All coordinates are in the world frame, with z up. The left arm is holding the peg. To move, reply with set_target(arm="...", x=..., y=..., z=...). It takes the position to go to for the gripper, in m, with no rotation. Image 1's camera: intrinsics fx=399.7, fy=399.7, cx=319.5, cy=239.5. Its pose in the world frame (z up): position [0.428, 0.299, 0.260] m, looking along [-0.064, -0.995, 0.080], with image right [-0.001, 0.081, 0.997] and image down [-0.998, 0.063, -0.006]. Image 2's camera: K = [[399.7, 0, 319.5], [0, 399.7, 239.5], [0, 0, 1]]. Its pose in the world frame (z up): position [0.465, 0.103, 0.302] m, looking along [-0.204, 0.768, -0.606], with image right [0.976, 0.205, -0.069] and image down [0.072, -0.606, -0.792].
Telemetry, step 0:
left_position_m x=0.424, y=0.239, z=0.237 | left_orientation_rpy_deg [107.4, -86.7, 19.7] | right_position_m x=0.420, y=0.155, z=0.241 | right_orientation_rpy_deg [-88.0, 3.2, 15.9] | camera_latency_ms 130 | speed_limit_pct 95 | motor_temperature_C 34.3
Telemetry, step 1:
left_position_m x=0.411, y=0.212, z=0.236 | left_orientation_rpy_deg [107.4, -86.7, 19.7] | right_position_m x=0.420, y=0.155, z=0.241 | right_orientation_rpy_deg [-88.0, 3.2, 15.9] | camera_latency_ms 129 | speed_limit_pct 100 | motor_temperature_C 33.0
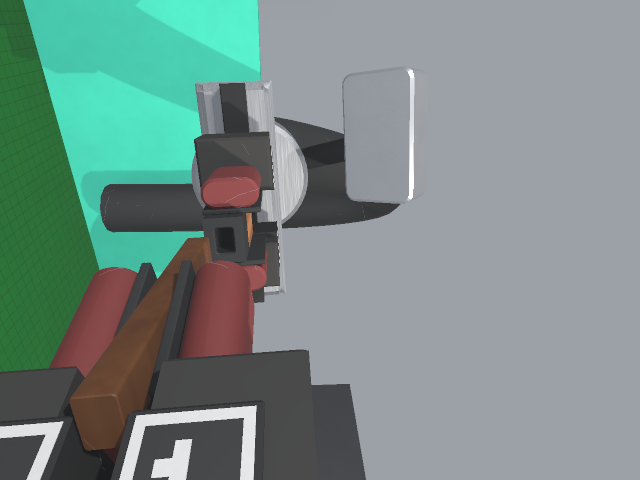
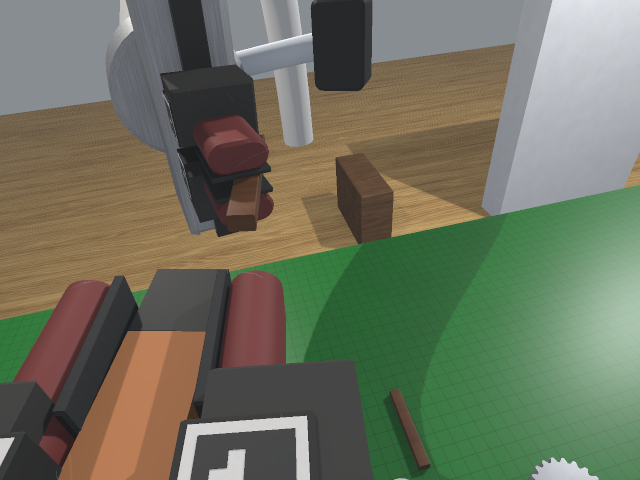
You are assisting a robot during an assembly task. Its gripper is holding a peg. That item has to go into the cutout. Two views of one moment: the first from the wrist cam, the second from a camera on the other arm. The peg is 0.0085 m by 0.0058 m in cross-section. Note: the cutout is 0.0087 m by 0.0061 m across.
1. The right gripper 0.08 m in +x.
set_target(arm="right", x=0.500, y=0.155, z=0.241)
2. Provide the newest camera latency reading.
129 ms
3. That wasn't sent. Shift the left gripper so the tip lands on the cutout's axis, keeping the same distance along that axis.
set_target(arm="left", x=0.407, y=0.211, z=0.239)
